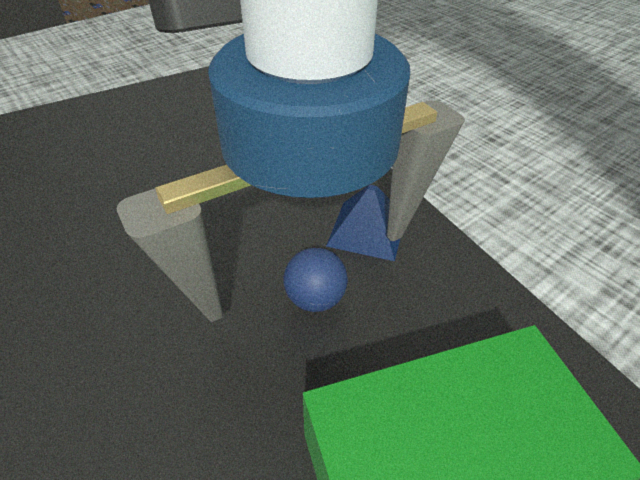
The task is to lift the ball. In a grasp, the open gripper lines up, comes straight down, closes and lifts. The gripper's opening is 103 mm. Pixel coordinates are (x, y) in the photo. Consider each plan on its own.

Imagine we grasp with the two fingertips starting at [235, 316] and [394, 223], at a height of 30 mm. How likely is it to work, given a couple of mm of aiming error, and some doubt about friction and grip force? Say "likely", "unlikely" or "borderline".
unlikely

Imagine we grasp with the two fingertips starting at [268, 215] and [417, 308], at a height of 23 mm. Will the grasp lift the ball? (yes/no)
no

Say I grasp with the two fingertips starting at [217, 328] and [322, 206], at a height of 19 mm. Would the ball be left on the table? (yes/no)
yes

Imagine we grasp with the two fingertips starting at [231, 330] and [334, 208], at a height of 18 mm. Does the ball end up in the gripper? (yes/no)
no

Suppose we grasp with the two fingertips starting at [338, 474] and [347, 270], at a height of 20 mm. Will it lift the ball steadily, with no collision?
No

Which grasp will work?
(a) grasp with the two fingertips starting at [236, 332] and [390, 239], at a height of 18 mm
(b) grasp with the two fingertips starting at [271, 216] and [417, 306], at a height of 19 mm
(a)

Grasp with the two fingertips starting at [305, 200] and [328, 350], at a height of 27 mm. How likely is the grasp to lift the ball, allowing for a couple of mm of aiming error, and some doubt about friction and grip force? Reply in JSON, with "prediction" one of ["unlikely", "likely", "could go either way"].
{"prediction": "could go either way"}
